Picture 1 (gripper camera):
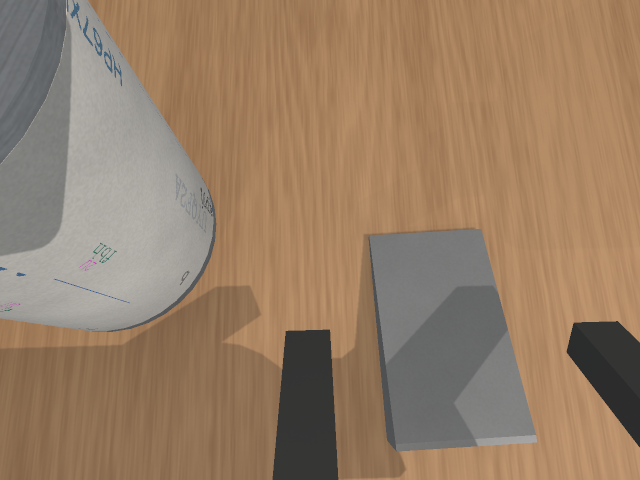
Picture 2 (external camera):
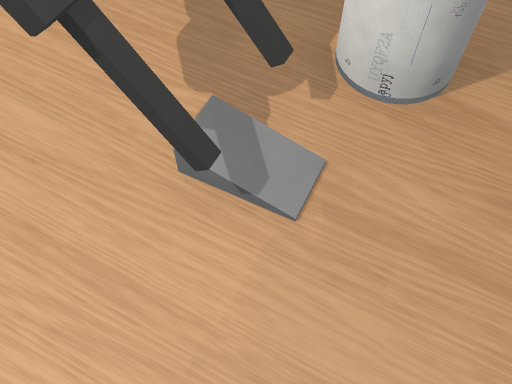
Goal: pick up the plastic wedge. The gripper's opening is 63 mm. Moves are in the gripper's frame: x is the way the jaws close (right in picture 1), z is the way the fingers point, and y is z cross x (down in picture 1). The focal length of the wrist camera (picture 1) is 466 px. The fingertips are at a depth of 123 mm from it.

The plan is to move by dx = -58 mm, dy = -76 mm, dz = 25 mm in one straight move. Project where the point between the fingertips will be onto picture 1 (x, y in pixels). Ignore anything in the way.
(212, 26)

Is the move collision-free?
No
